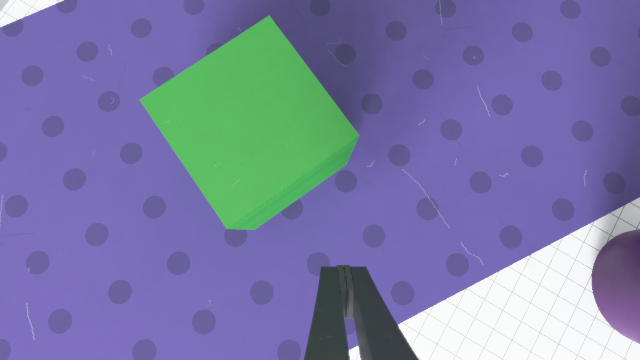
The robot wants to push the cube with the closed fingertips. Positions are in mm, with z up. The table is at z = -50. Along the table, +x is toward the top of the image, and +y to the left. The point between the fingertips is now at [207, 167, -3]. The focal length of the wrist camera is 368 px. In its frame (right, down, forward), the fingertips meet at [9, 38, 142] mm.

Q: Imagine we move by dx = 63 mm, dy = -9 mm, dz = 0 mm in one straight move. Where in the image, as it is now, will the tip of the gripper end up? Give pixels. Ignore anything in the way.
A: [364, 120]

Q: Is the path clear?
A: No

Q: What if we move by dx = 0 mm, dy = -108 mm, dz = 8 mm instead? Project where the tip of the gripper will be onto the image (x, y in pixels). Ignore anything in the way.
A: [636, 279]

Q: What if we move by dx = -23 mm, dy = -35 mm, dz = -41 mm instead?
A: [408, 315]

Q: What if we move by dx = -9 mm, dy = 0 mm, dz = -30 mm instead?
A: [338, 289]

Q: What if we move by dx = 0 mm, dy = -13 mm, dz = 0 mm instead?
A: [376, 277]
